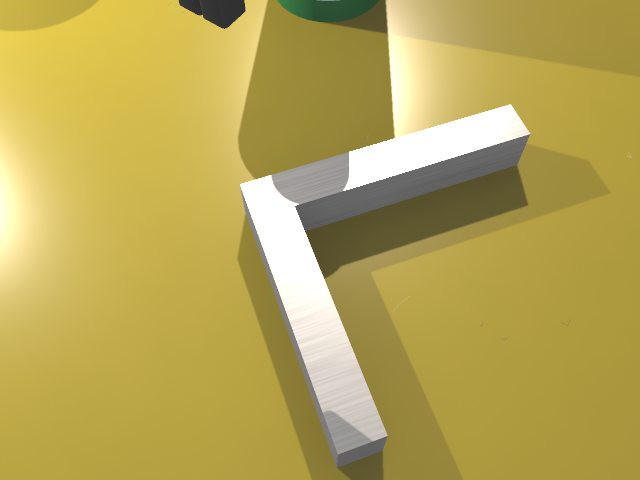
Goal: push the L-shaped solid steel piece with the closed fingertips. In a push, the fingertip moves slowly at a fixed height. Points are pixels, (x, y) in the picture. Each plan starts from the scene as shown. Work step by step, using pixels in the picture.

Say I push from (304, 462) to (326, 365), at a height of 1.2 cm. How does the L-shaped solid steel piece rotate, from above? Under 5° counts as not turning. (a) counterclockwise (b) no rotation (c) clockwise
Center of mass: (357, 237)
The line of the push goes through the center of mass.
The fingertip meets that side 57° from head-on, so it slides along it, and the force ends up right of the center of mass.
That turns it counterclockwise.
Answer: a

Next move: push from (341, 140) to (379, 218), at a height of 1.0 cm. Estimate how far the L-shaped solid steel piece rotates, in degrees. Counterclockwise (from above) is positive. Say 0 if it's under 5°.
Center of mass: (357, 237)
Looking along the push, its line passes 1.3 cm left of the center of mass.
Pushing on the left turns it clockwise.
Answer: -12

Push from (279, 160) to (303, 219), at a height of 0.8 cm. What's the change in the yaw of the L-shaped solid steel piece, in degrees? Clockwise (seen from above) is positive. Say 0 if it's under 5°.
Center of mass: (357, 237)
Looking along the push, its line passes 1.8 cm right of the center of mass.
Pushing on the right turns it counterclockwise.
Answer: -14

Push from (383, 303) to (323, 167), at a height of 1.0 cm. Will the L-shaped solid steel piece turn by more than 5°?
Center of mass: (357, 237)
Looking along the push, its line passes 0.1 cm left of the center of mass.
That leaves almost no lever to turn it.
Answer: No.

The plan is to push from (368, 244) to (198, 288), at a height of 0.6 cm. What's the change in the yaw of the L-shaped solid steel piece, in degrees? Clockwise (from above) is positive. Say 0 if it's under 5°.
Center of mass: (357, 237)
Looking along the push, its line passes 0.2 cm left of the center of mass.
That leaves almost no lever to turn it.
Answer: 0

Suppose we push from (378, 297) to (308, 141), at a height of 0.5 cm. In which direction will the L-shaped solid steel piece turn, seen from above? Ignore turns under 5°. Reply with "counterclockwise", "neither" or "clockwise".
Center of mass: (357, 237)
Looking along the push, its line passes 0.1 cm left of the center of mass.
That leaves almost no lever to turn it.
Answer: neither

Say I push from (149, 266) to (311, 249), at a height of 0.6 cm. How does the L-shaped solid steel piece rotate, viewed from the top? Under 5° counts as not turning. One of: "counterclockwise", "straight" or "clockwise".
Center of mass: (357, 237)
The line of the push goes through the center of mass.
That leaves almost no lever to turn it.
Answer: straight
